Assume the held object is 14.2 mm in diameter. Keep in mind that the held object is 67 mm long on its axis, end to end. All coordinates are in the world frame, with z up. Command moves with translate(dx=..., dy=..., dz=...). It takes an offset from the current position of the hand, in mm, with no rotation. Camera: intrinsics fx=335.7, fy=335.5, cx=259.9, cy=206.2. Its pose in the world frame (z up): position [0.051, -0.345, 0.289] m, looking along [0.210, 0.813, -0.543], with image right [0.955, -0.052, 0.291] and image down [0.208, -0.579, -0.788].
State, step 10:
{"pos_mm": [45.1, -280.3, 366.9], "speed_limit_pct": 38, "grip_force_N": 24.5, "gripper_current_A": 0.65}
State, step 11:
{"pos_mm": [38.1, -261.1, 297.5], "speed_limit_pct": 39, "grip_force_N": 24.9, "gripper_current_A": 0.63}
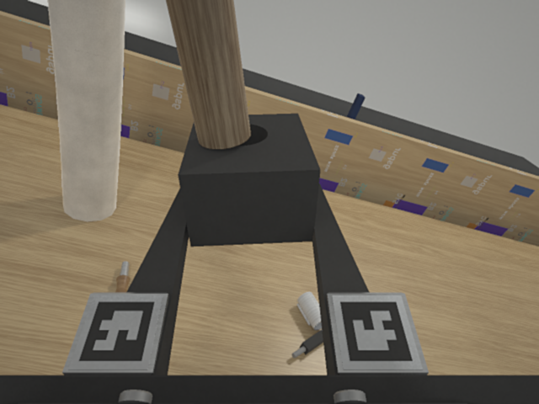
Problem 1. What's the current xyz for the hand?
[38.1, -261.1, 297.5]

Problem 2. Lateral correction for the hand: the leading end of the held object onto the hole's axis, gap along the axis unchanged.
translate(dx=4.0, dy=4.7, dz=1.3)

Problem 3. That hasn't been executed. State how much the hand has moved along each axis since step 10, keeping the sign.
[-7.0, 19.2, -69.4]
